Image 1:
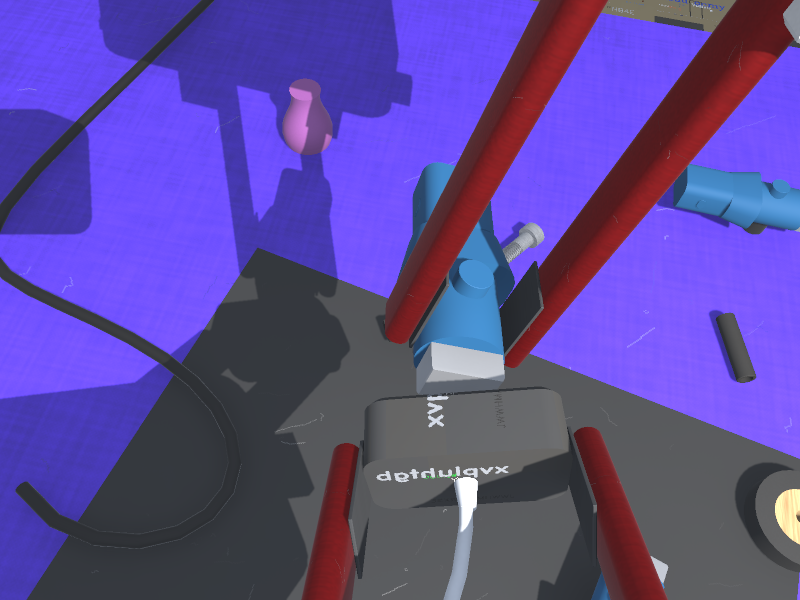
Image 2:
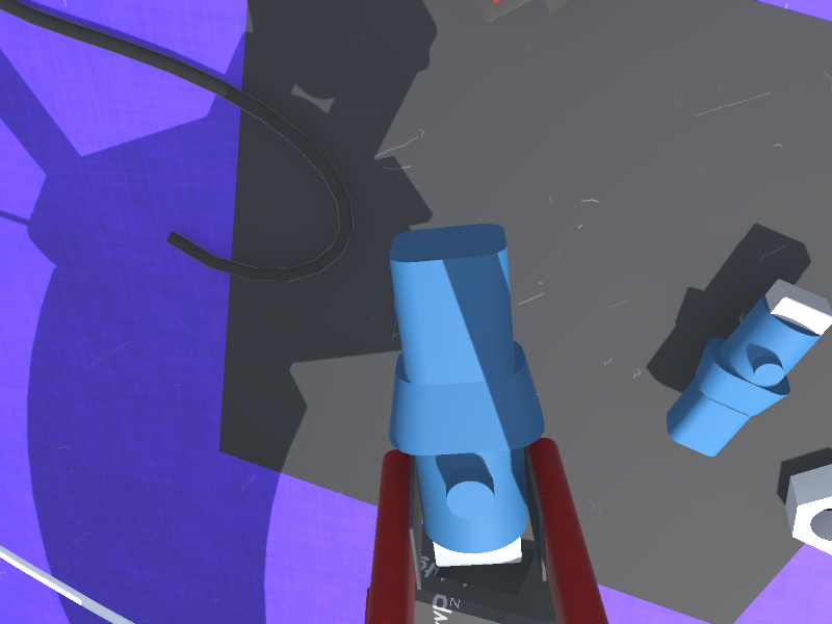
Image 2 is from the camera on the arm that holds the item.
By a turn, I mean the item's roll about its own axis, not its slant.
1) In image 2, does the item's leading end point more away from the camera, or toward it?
Away
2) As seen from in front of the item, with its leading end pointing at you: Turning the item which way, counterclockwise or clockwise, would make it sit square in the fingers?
Clockwise
